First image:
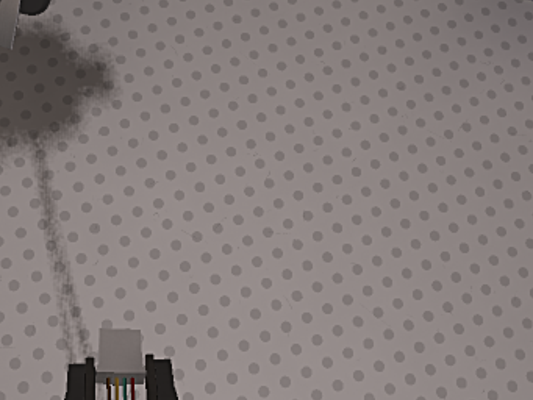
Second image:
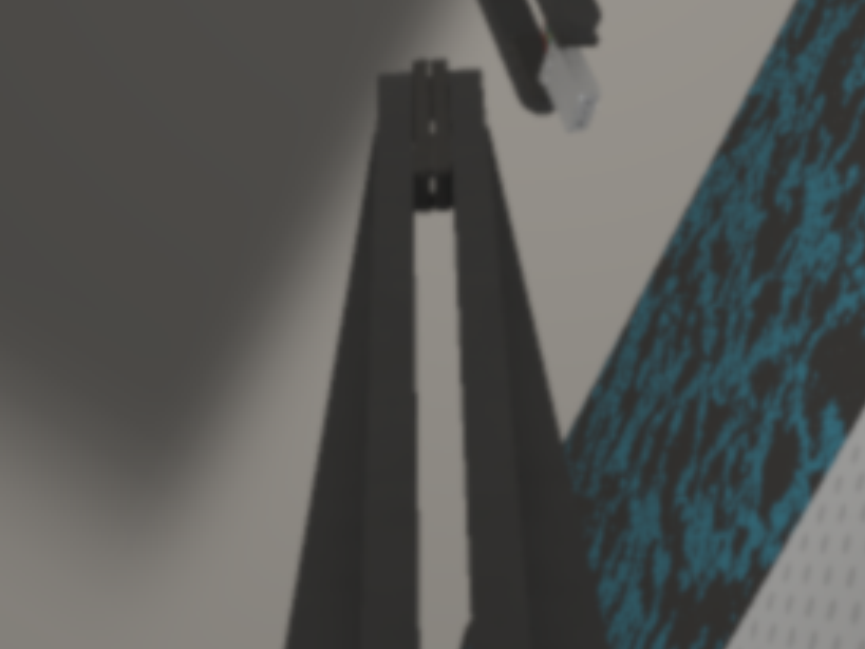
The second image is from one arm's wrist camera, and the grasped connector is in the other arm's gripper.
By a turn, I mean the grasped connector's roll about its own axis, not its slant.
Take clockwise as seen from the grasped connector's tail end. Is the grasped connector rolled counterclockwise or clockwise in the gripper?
clockwise
